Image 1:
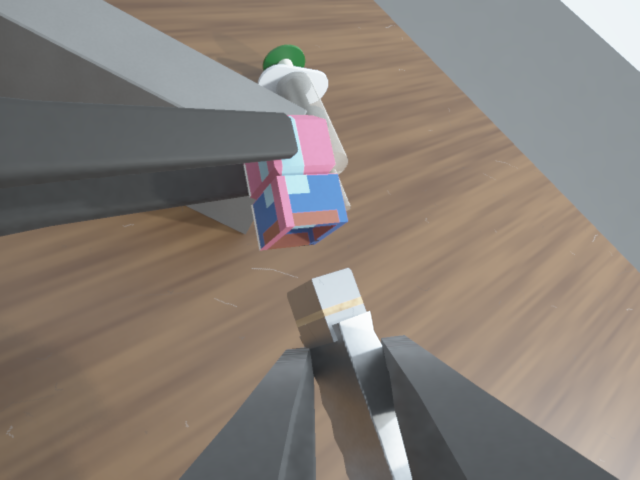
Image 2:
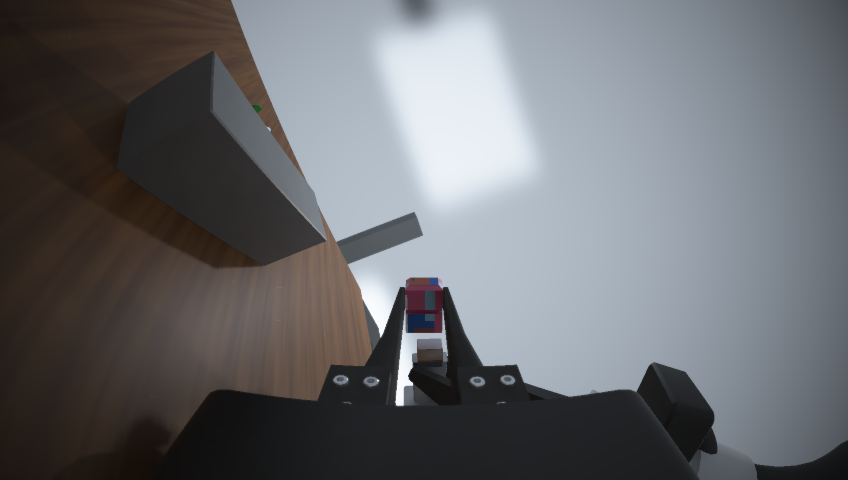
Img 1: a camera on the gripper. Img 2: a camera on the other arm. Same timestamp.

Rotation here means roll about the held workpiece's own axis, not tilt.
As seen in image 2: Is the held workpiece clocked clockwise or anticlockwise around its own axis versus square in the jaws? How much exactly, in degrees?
anticlockwise, 29 degrees
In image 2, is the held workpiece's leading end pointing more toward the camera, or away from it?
toward
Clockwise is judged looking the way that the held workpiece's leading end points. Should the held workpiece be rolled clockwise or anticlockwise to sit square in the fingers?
anticlockwise
